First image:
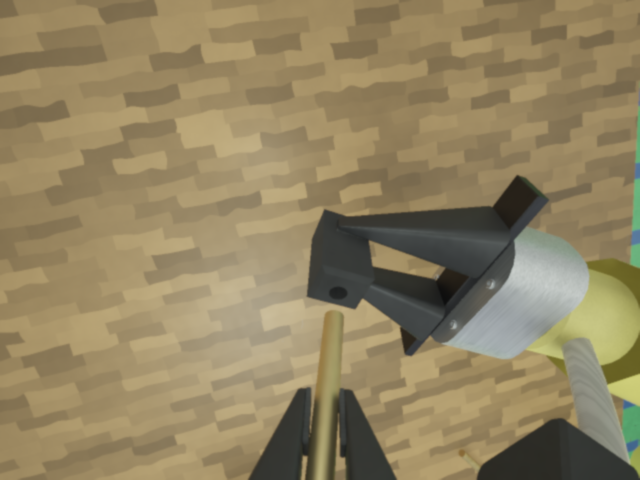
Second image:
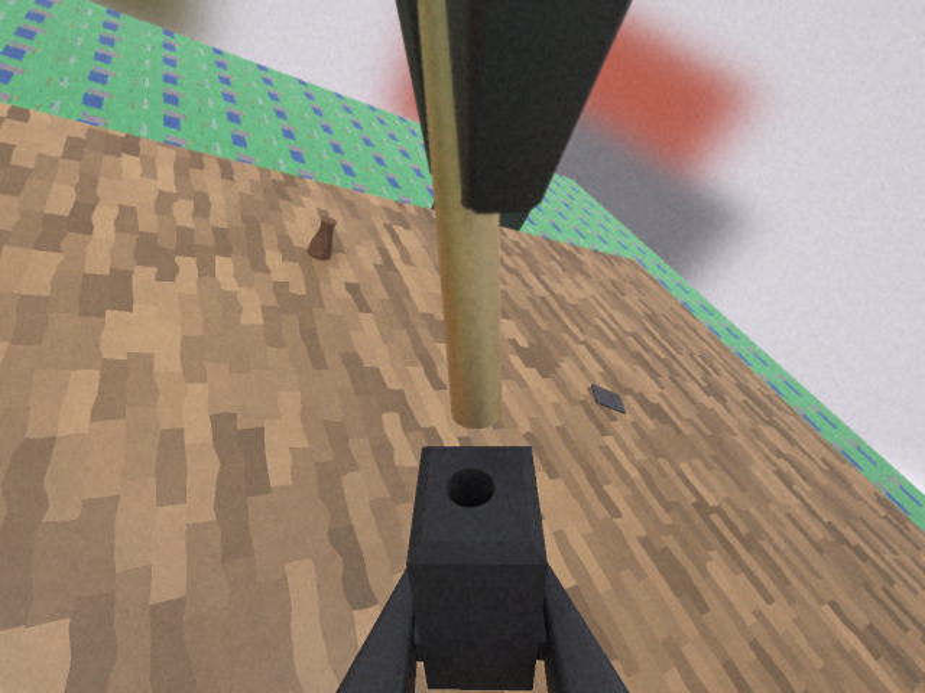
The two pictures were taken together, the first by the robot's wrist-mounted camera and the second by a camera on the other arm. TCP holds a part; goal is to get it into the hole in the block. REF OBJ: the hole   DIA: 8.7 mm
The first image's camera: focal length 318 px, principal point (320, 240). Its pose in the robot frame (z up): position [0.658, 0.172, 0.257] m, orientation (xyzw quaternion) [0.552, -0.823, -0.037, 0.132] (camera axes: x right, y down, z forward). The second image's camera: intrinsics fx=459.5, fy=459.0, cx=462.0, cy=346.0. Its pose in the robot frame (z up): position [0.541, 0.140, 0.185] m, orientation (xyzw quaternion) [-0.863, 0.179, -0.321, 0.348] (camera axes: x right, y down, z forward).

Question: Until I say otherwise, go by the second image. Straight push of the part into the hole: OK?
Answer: No. Swing the part's tail end 4° toward the camera, pivoting on its tip. Shift the part 1.4 mm left and 2.4 mm toward the camera. Then slide it straight in.
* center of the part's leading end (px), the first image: (334, 316)
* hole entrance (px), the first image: (338, 293)
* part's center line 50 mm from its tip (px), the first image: (322, 451)
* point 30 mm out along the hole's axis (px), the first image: (339, 350)
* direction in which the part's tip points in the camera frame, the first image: [0.11, -0.60, 0.79]
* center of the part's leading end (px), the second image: (476, 412)
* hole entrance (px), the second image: (470, 487)
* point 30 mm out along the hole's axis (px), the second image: (465, 345)
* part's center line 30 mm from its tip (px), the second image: (467, 230)
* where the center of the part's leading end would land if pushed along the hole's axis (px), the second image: (478, 476)
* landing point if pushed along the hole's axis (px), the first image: (334, 290)
